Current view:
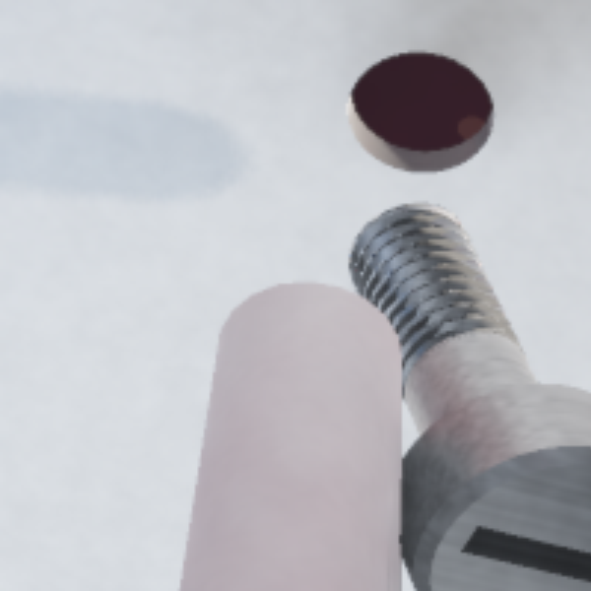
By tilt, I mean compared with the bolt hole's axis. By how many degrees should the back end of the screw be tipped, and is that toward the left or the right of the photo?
19°, toward the left.
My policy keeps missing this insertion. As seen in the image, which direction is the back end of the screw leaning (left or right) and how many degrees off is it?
Right, 19 degrees
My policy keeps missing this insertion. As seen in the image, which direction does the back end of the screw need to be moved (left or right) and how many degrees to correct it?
Left, 19 degrees
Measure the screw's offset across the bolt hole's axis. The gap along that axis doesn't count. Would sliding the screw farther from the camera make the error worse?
Yes
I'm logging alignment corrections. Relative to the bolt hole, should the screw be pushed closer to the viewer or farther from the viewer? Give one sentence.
It should be pushed closer to the viewer.
